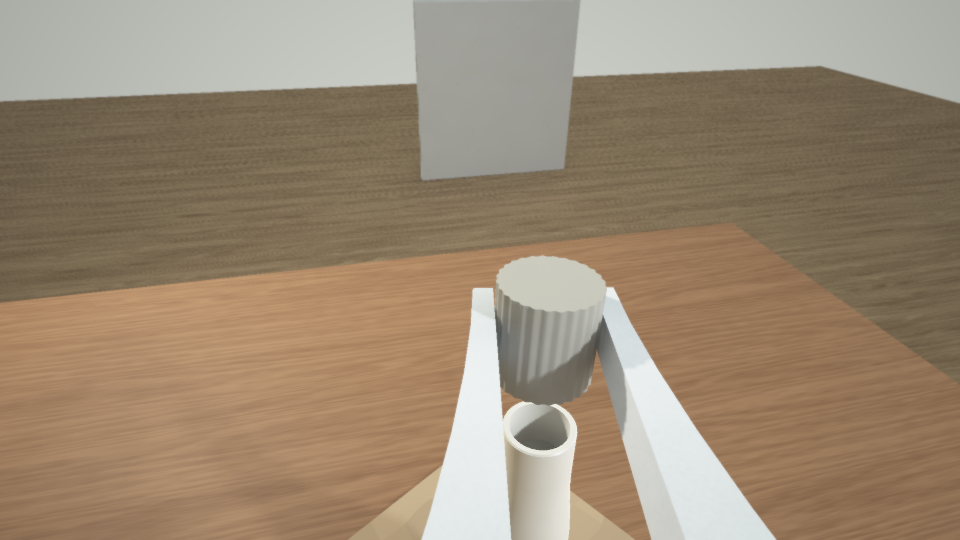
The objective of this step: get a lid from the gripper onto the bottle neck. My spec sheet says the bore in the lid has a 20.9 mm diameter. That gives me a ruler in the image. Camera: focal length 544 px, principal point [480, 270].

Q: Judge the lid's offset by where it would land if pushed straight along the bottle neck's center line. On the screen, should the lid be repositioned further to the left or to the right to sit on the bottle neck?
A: It should be repositioned further to the right.
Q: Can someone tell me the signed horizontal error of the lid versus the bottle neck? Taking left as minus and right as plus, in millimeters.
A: -1.0 mm
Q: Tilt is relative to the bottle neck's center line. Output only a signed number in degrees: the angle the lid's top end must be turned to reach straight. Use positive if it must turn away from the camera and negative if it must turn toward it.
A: -2
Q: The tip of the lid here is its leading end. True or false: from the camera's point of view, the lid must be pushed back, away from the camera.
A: True
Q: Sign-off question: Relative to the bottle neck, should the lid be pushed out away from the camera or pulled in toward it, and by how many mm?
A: Out away from the camera, 0.9 mm
